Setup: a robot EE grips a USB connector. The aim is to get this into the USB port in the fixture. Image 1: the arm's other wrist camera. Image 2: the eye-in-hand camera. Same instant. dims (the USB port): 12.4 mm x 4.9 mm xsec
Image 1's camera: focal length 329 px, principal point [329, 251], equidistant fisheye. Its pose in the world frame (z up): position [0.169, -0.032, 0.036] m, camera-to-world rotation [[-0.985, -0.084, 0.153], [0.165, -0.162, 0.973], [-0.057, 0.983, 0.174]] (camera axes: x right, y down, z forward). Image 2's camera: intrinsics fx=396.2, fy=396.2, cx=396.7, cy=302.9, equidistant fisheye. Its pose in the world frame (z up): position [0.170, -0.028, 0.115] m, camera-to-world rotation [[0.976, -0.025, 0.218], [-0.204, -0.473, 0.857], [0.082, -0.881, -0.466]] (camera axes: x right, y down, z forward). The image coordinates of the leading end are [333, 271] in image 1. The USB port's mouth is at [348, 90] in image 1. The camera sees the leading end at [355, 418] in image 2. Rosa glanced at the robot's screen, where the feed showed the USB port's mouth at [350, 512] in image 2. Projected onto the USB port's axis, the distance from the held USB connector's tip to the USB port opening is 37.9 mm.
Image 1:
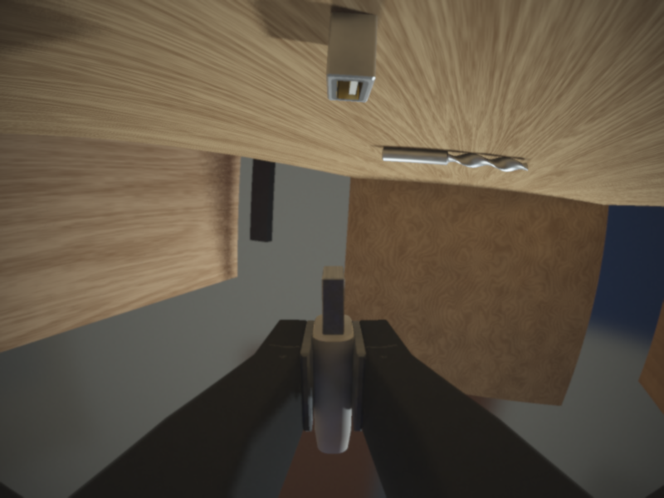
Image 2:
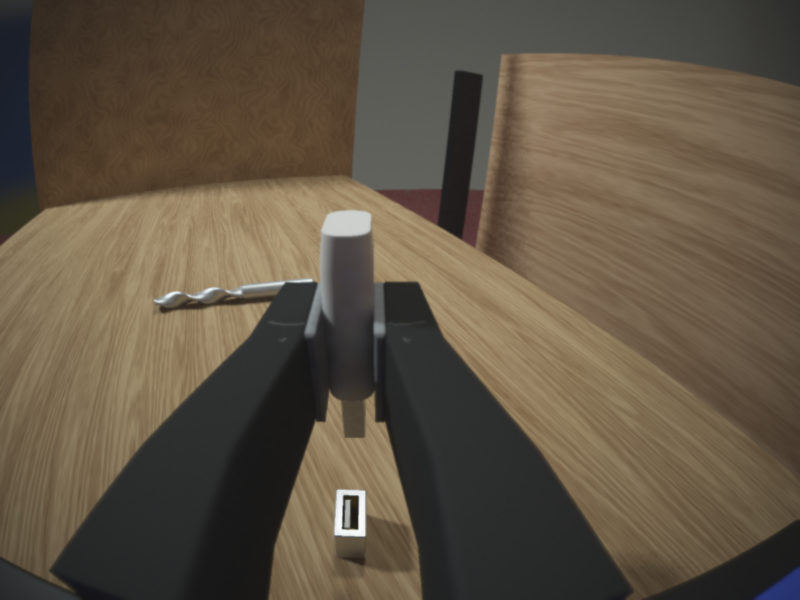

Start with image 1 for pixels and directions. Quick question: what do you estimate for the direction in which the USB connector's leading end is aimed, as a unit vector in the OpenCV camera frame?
[0.00, -0.99, -0.15]

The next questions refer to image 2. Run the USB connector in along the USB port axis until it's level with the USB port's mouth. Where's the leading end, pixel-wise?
[354, 509]

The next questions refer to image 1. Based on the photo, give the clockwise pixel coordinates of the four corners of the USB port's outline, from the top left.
[337, 80], [363, 81], [358, 99], [336, 98]

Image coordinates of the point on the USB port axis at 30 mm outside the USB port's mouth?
[340, 235]

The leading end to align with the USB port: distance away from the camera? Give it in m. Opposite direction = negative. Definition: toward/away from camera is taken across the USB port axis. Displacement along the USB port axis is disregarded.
-0.001

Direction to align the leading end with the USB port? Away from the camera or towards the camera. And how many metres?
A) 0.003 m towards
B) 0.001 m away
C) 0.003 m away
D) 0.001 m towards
D

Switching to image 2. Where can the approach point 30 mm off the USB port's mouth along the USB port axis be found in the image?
[350, 445]

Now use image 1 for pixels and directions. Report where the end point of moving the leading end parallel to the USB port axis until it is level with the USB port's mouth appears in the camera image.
[343, 92]

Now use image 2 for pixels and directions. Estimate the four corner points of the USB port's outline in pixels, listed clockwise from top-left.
[342, 494], [359, 495], [359, 530], [341, 530]

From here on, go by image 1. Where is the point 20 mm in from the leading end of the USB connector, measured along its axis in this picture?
[333, 356]

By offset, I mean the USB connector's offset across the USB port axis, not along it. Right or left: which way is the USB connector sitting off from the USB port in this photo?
left

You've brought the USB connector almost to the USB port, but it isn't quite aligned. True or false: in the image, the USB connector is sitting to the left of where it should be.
True

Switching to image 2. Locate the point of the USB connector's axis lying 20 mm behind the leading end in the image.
[351, 344]

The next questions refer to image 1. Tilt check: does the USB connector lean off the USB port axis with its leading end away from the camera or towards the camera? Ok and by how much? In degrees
1 deg away

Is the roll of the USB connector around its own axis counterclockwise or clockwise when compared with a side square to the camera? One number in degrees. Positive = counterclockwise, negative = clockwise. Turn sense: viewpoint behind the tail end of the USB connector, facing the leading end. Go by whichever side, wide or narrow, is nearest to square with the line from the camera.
0

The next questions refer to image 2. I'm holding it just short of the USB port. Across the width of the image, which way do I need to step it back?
To the left.

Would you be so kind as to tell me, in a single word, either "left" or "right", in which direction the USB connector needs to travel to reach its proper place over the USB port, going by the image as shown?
left
